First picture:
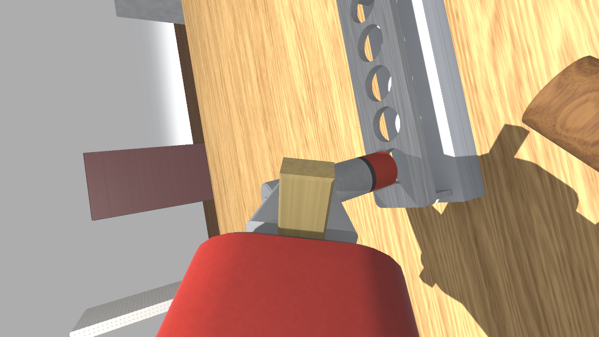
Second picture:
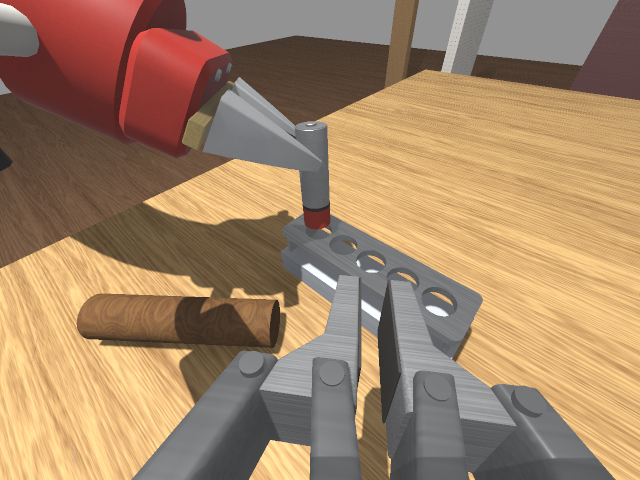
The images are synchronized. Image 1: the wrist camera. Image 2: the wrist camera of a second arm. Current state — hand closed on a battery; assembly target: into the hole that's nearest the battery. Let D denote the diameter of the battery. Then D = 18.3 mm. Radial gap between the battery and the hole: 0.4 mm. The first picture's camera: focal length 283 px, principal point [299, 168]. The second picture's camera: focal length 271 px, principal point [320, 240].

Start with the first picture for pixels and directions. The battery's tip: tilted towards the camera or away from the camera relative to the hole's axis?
Towards
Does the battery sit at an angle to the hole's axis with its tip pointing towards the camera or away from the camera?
Towards
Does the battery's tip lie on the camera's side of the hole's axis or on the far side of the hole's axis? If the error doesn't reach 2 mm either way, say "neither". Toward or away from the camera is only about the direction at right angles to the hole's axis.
neither
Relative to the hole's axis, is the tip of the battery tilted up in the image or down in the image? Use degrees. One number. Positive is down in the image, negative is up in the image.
-5.7
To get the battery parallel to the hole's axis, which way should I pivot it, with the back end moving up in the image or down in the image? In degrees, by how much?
5.7° up
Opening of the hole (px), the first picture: [394, 166]
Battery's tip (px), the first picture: [384, 168]
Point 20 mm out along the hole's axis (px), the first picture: [365, 170]
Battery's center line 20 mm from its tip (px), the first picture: [353, 177]
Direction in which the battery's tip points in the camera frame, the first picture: [0.87, -0.23, 0.43]
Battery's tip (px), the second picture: [317, 222]
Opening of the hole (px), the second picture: [318, 230]
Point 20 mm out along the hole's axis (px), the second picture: [317, 208]
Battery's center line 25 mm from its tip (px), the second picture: [315, 190]
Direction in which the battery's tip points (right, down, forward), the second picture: [0.05, 0.80, 0.60]
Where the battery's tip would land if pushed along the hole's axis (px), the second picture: [317, 230]
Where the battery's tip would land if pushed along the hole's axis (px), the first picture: [395, 166]
